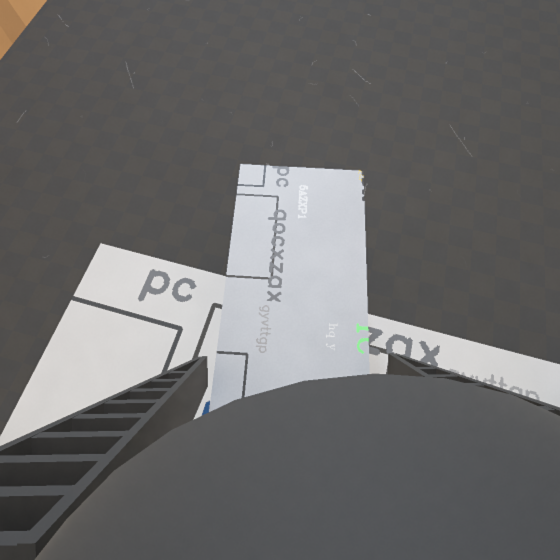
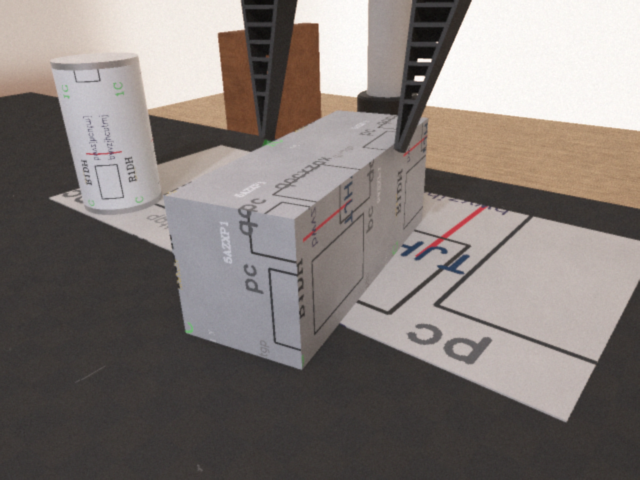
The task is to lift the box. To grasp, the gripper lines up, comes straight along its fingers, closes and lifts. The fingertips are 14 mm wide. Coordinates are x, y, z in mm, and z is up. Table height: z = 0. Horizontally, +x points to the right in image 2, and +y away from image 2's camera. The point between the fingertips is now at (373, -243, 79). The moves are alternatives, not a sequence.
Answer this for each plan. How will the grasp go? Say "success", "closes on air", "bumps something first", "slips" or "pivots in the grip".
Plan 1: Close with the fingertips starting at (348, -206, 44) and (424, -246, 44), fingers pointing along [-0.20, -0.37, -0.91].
success
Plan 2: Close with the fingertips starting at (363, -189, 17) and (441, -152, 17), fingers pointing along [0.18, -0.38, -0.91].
bumps something first
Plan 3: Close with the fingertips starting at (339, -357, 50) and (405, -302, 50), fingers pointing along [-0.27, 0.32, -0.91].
bumps something first
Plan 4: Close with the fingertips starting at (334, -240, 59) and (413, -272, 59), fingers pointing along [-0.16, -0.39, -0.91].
success
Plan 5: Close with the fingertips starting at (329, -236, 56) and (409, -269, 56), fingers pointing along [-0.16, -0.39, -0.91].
success
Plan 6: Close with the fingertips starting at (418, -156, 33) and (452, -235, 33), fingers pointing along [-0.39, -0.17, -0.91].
slips
